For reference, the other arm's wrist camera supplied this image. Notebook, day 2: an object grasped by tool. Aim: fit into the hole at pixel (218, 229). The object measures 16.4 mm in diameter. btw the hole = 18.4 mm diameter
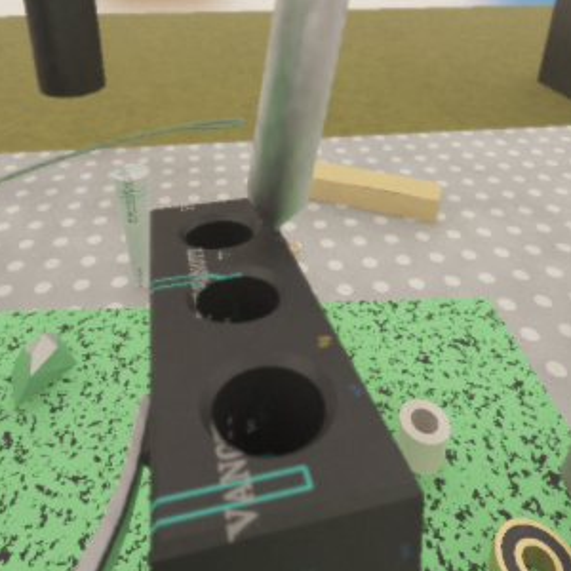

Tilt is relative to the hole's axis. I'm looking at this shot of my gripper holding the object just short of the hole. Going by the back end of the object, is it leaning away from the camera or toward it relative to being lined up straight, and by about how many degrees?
Toward the camera, 9°

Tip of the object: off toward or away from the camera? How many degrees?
Away, 9°

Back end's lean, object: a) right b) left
a

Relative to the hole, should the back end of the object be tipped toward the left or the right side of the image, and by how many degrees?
Toward the left side, 10 degrees

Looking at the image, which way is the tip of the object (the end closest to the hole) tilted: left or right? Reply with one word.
left

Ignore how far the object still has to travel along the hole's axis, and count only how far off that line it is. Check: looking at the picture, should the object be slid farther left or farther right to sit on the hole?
Farther left

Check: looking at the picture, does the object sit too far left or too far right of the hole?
Too far right

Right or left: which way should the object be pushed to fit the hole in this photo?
It should be pushed to the left.
